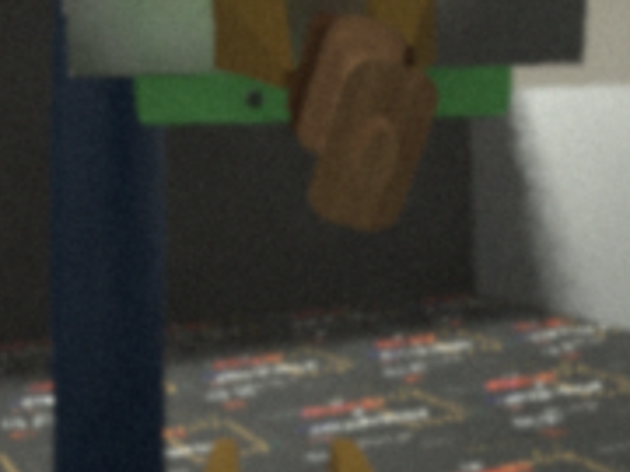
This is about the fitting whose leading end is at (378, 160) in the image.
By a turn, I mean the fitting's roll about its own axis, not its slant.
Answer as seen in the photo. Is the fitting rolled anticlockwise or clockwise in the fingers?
Clockwise
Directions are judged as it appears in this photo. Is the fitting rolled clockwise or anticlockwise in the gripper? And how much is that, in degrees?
Clockwise, 17°
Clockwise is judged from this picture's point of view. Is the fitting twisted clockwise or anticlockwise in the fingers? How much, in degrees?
Clockwise, 17°
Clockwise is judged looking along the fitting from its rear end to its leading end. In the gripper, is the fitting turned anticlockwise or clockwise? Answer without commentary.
Anticlockwise
